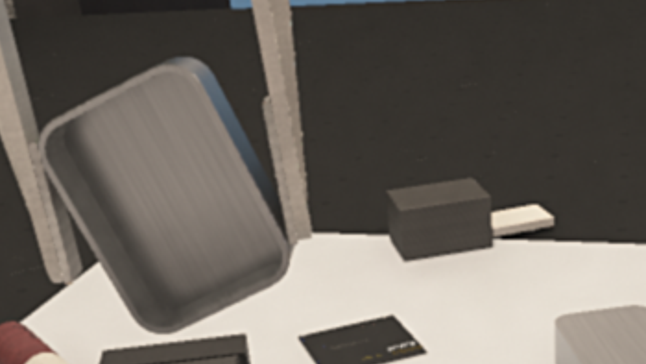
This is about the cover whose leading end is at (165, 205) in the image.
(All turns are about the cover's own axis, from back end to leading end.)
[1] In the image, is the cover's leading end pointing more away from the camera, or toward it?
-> Toward
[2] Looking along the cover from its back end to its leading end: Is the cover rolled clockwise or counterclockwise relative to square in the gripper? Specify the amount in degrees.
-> Clockwise, 17 degrees
